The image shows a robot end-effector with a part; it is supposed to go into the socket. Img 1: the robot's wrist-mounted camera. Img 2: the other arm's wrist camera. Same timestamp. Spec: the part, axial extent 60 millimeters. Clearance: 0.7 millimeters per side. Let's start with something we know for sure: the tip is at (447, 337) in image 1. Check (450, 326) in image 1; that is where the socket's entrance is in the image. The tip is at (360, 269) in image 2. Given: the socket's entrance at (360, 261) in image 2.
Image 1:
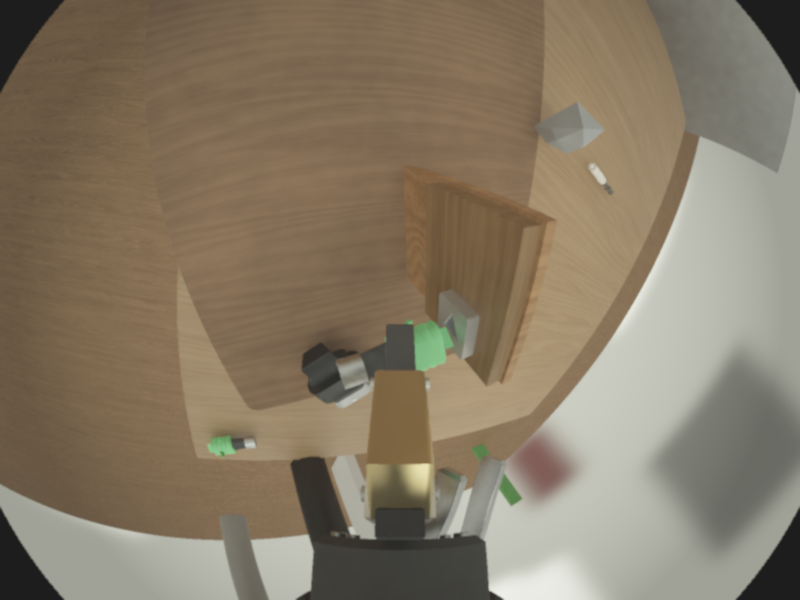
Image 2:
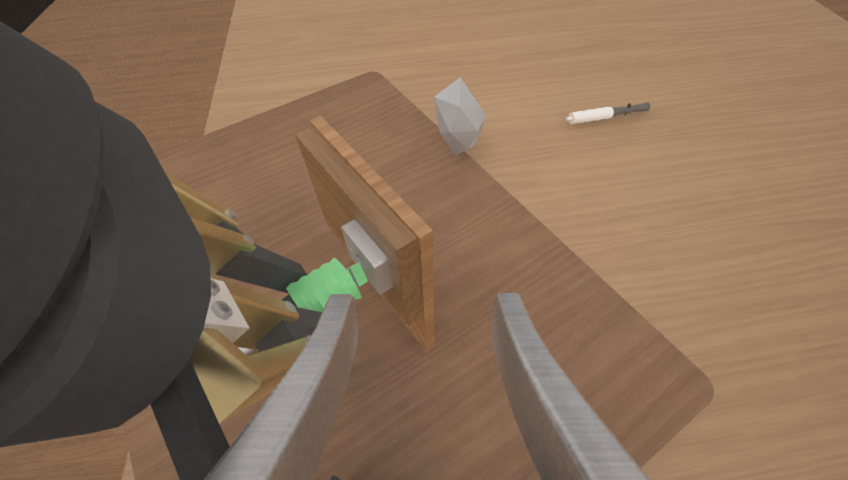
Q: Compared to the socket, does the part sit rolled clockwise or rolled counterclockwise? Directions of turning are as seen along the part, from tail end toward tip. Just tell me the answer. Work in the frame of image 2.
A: counterclockwise
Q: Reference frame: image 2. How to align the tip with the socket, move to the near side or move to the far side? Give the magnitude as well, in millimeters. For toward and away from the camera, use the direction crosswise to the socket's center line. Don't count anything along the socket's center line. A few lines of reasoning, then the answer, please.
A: Image 2: tip at (360, 269), socket at (360, 261)
Image 1: tip at (447, 337), socket at (450, 326)
Let g be the gap along the axis, d the offset away from image 2's camera, and s the offset downward in image 2
s ≈ 3.1 mm
In image 2 it looks 1.9 mm out along the axis: 0.98 g + 0.18 d = 1.9
In image 1 it looks 5.3 mm across the axis (down is positive): -0.98 d + 0.18 s = 5.3
Solving: g = 2.8 mm, d = -4.8 mm
Answer: 4.8 mm to the far side
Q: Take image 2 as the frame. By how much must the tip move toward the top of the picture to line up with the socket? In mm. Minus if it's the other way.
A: +3.1
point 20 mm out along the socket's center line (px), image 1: (417, 338)
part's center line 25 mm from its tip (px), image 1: (406, 353)
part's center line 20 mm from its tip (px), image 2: (323, 292)
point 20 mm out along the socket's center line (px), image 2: (324, 283)
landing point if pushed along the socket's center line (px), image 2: (365, 265)
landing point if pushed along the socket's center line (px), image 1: (452, 336)
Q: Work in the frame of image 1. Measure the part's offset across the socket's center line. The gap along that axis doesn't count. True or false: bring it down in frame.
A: False
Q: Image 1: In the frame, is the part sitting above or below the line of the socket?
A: Below
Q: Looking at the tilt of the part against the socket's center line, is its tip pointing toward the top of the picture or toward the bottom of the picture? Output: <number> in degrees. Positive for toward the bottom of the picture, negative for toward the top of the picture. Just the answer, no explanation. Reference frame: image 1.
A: 0
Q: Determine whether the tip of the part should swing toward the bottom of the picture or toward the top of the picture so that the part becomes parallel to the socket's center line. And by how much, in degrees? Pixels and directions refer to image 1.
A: 0°
